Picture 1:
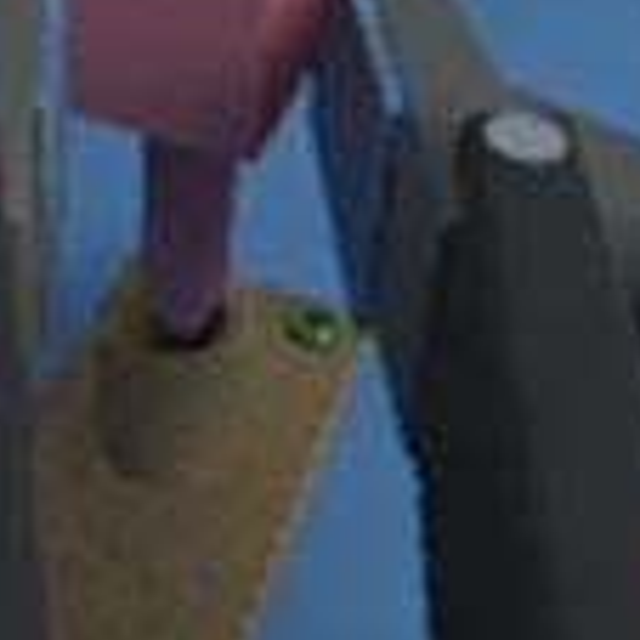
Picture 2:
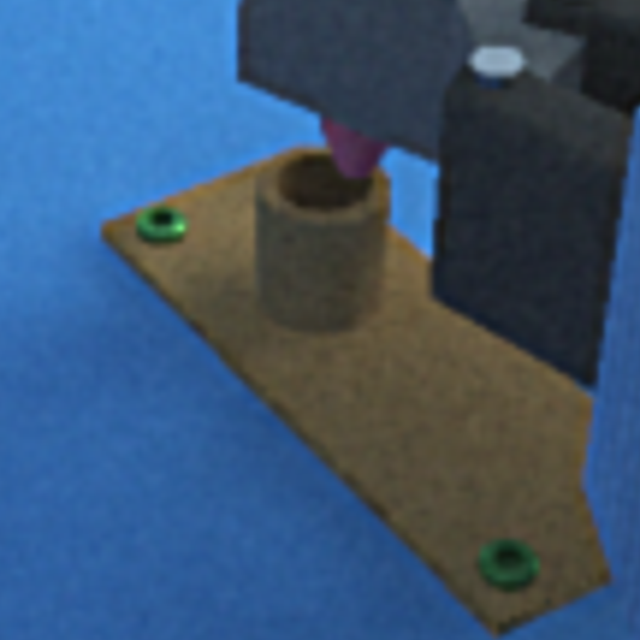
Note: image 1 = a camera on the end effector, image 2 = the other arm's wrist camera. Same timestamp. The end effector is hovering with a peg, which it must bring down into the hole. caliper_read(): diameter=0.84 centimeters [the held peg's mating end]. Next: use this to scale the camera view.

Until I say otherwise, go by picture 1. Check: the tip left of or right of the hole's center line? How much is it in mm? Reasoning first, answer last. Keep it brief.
Tip at x=182, y=318, hole at x=173, y=313
Gap along the axis ≈ 3.2 mm
Pushed straight in, it lands at x=181, y=343
Its miss has a component of 9.5 px right
Scale that way ≈ 10.35 px/mm
Offset = 9.5 / 10.35 = 0.9 mm
Final answer: Right, 0.9 mm
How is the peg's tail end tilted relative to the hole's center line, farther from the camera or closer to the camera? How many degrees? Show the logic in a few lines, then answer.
If it were straight, the peg would be seen about 46° from end-on
It's seen about 46° from end-on
Its tail end leans 46 - 46 = 0°
Final answer: 0 degrees
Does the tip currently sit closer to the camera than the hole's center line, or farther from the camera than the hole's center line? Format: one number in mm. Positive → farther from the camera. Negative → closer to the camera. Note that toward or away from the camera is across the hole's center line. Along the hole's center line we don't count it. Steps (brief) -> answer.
Picture 1: tip at x=182, y=318, hole at x=173, y=313
Picture 2: tip at x=357, y=167, hole at x=323, y=182
Let g be the gap along the axis, d the offset away from picture 1's camera, and s the offset to the right in picture 1
s ≈ 0.9 mm
In picture 1 it looks -0.4 mm out along the axis: 0.72 g + 0.69 d = -0.4
In picture 2 it looks 3.7 mm across the axis (right is positive): -0.83 d + 0.56 s = 3.7
Solving: g = 3.1 mm, d = -3.9 mm
Final answer: -3.9
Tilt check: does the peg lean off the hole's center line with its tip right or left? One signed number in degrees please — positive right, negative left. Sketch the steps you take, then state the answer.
Tip at x=182, y=318
30 mm back along its center line: x=194, y=52
If it were straight, that would be at x=194, y=52
The difference has a component of 0.0 px right
At about 12.1 px/mm, that's 0.0 / 12.1 = 0.0 mm
Its tail end leans asin(0.0 / 30) = 0° that way
Final answer: 0
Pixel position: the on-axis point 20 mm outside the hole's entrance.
x=179, y=150
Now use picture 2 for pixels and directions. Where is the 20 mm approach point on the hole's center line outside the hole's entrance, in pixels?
x=328, y=35
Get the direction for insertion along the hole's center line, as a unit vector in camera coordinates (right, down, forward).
[0.06, 0.77, 0.64]
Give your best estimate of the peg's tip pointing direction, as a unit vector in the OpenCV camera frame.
[0.06, 0.77, 0.64]
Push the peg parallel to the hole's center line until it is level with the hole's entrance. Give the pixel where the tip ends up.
x=356, y=190
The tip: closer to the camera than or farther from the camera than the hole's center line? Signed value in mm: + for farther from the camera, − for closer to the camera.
-1.4
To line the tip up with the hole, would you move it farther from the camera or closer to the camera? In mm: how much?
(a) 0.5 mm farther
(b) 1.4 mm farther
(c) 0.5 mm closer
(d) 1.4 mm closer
b
